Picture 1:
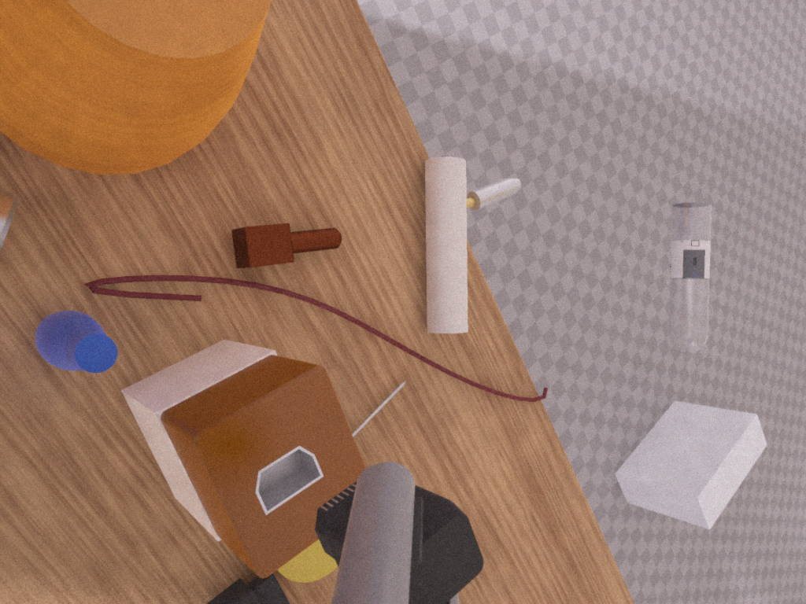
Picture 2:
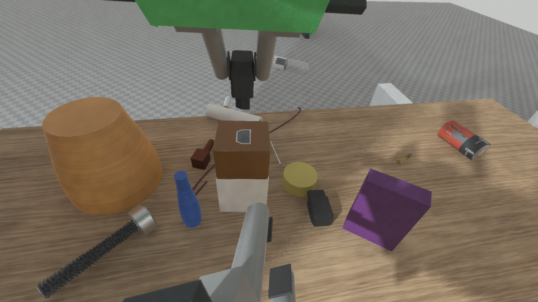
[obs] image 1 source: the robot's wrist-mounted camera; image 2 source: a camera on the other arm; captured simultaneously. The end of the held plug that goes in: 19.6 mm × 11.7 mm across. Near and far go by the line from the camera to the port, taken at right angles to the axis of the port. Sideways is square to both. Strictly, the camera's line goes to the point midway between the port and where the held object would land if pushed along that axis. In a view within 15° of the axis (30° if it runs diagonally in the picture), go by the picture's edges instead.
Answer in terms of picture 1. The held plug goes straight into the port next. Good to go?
Yes. It's lined up and straight, so guide it straight in.
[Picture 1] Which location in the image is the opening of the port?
(287, 476)
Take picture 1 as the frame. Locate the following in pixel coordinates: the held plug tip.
(346, 511)
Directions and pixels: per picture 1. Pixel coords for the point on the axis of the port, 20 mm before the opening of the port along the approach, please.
(316, 494)
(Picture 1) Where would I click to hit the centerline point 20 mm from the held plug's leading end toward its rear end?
(387, 535)
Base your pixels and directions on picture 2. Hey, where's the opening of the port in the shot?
(243, 136)
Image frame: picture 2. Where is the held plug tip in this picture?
(243, 103)
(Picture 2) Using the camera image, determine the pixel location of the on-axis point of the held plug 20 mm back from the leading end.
(242, 81)
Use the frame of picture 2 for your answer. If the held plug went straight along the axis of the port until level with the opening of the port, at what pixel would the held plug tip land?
(243, 136)
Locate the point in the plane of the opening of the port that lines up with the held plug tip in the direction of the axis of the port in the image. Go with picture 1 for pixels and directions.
(287, 476)
